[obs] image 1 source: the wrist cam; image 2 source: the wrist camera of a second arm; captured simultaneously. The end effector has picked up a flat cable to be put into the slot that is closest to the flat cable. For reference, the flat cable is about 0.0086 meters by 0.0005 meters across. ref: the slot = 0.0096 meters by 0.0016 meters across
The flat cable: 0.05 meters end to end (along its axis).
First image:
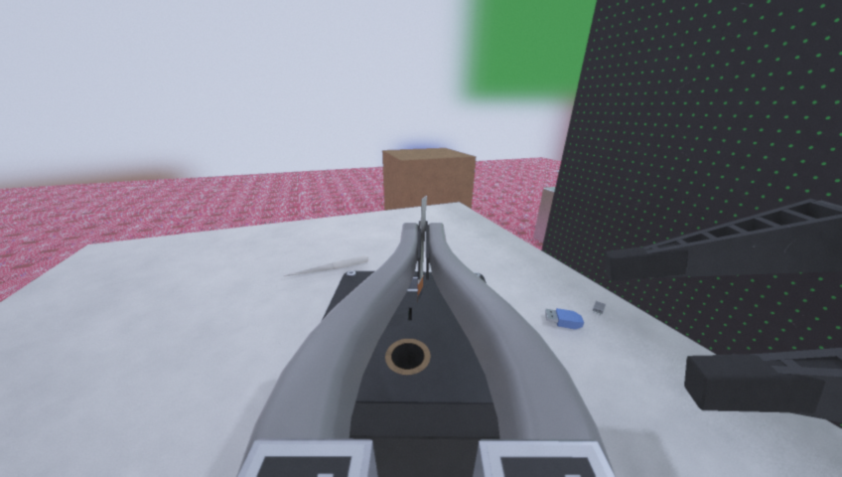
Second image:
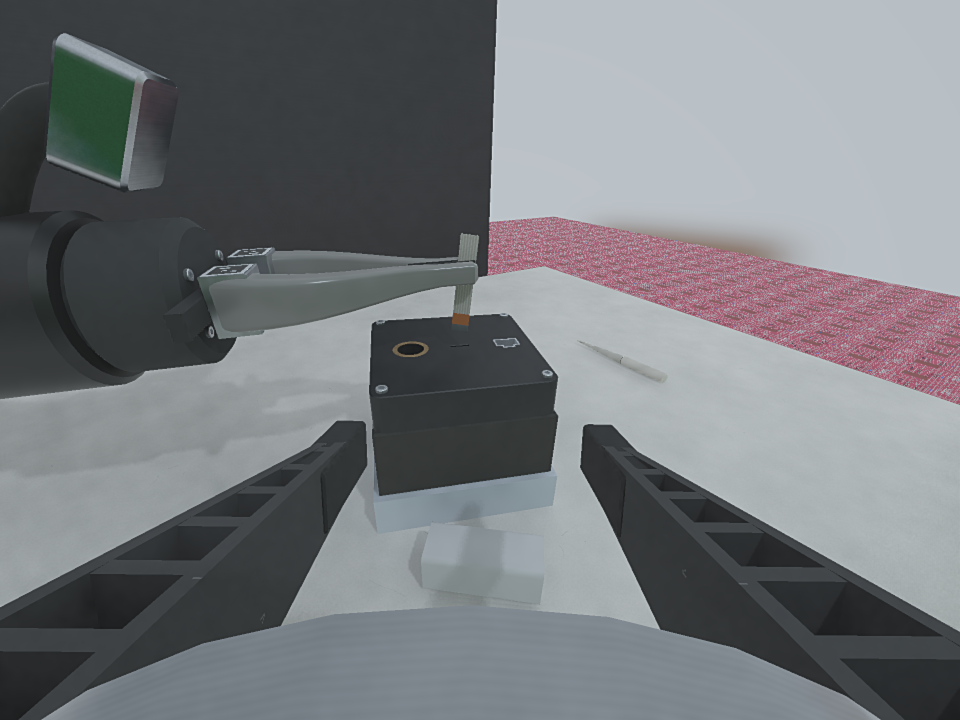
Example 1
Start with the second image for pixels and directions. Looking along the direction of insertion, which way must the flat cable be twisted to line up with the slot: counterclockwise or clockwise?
counterclockwise

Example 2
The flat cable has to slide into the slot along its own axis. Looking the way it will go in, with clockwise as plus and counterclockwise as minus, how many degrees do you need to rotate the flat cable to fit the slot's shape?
-14°

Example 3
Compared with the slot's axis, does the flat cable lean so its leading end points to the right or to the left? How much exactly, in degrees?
left, 6°

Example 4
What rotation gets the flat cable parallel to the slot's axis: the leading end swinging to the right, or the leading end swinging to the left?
right

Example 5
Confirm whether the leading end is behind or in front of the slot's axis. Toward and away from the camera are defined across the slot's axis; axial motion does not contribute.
in front

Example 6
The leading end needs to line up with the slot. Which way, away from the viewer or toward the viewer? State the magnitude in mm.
away, 4.8 mm

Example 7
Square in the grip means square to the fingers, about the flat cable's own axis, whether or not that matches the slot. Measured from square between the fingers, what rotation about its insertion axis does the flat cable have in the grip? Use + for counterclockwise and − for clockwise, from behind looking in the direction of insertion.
-14°

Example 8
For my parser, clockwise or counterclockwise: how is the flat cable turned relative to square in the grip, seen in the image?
clockwise
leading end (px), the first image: (419, 298)
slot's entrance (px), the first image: (410, 313)
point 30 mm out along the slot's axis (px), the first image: (410, 262)
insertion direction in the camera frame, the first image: [-0.01, 0.91, 0.42]
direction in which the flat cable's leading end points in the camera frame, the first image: [-0.04, 0.94, 0.33]
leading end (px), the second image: (459, 331)
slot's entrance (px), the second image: (459, 345)
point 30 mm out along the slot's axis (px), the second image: (459, 292)
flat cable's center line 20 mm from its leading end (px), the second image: (463, 295)
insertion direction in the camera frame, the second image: [-0.03, 0.89, 0.46]
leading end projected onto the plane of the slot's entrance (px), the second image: (459, 349)
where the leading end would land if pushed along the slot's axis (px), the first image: (419, 315)

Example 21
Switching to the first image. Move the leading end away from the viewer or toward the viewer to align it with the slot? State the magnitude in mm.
away, 1.2 mm

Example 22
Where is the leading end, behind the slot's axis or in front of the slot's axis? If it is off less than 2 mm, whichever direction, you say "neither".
neither
